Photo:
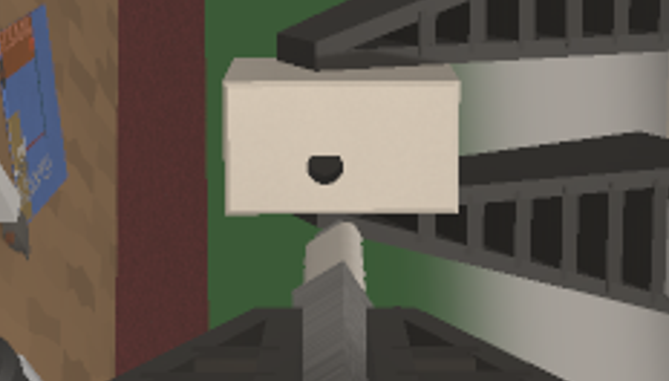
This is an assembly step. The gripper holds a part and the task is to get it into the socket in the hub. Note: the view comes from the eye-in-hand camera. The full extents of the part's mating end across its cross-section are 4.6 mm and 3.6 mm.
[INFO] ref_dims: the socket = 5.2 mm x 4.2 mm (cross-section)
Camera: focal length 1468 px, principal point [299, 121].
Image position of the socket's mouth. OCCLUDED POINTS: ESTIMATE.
[325, 167]
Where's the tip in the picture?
[333, 234]
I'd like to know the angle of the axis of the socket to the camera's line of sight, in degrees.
12°
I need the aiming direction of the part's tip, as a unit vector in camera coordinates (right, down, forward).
[0.02, -0.17, 0.98]
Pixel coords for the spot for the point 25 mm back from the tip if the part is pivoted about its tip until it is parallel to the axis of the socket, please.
[333, 287]
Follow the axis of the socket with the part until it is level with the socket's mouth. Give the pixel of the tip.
[332, 185]
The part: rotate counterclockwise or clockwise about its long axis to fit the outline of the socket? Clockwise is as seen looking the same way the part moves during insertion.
clockwise
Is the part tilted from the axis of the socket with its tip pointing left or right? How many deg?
0°
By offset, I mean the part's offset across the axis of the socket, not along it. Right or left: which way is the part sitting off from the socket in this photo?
right
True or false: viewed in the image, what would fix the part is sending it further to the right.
False
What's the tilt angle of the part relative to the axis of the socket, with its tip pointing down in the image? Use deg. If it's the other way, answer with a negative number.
0
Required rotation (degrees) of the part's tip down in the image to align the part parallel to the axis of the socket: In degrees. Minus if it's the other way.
0
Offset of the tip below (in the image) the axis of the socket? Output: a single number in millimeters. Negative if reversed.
3.0
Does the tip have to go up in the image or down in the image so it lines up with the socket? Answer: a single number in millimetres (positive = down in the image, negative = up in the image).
-3.0
